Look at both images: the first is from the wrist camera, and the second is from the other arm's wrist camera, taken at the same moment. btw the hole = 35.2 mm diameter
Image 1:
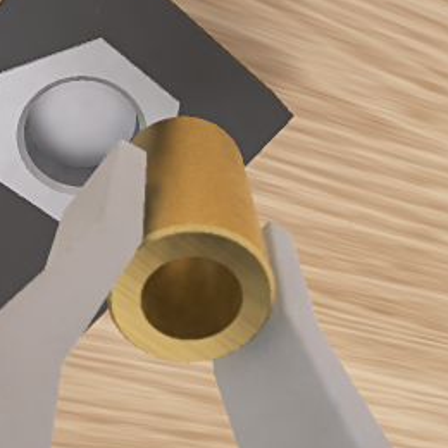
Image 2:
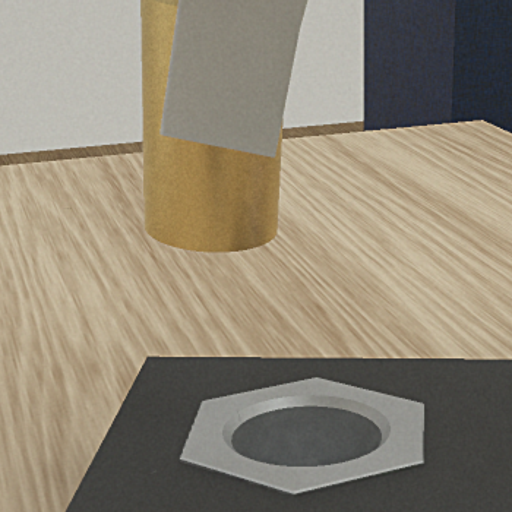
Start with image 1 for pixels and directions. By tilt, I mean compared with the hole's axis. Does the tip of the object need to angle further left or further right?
Further left
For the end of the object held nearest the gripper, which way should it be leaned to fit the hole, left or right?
right
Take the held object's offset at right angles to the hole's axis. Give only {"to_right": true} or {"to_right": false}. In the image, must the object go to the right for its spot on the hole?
{"to_right": false}
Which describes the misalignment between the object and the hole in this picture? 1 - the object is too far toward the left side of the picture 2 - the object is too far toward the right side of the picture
2
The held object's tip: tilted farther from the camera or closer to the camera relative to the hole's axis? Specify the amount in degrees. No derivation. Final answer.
0°
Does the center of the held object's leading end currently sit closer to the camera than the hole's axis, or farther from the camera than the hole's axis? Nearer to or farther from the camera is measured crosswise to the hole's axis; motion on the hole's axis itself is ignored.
closer
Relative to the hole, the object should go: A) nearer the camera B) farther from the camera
B
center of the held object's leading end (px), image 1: (182, 173)
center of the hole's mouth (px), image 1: (83, 137)
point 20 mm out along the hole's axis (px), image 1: (84, 165)
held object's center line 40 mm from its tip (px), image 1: (189, 269)
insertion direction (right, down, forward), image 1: [-0.16, -0.38, 0.91]
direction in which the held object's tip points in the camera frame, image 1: [-0.04, -0.40, 0.91]
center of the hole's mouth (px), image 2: (306, 428)
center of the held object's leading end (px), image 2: (211, 226)
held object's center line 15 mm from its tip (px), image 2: (212, 159)
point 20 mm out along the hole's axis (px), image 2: (304, 347)
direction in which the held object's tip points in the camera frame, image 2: [-0.06, 0.81, 0.59]
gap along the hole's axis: 43.6 mm
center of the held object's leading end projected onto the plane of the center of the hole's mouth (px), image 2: (222, 406)
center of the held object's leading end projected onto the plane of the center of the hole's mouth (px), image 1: (160, 111)
